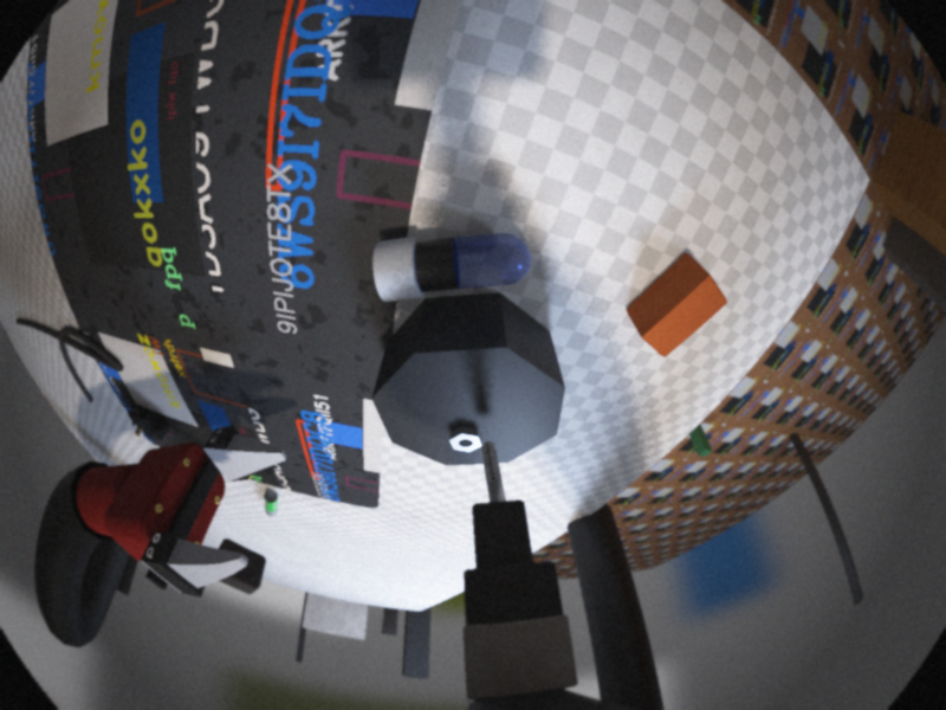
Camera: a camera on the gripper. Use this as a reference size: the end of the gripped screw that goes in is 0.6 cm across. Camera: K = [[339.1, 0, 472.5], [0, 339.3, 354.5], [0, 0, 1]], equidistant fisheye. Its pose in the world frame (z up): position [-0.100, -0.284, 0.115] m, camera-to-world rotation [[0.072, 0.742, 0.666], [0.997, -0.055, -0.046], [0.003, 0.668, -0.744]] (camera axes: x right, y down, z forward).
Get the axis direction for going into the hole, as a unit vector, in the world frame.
[0.00, 0.00, -1.00]
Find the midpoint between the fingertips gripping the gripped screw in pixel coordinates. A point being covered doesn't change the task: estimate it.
(497, 516)
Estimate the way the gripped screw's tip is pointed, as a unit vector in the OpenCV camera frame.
[-0.07, -0.40, 0.91]
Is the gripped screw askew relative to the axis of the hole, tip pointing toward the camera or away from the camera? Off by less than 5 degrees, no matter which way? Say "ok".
away
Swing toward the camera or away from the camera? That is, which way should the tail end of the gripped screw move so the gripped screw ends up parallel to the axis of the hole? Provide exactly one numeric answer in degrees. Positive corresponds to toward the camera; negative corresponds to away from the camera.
-18
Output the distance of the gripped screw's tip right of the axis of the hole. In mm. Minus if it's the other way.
9.1
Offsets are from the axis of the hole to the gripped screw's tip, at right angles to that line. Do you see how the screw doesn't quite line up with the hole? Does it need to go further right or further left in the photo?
It needs to go further left.
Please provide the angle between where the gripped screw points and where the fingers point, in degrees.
15 degrees
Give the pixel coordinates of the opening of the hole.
(465, 443)
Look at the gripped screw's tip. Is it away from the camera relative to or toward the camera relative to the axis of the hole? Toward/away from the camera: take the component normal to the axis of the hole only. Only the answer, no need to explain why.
toward
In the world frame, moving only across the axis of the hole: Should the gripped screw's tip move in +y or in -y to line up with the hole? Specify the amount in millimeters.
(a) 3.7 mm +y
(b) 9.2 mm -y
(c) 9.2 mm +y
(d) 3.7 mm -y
b
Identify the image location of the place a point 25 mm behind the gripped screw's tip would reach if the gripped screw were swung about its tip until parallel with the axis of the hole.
(490, 504)
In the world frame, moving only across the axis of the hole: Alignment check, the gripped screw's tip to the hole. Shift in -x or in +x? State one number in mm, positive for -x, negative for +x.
-2.5
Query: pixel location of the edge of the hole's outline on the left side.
(458, 443)
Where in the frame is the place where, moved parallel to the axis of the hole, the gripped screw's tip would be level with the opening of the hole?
(487, 438)
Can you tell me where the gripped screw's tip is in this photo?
(488, 446)
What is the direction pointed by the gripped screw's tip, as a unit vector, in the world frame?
[0.30, -0.09, -0.95]
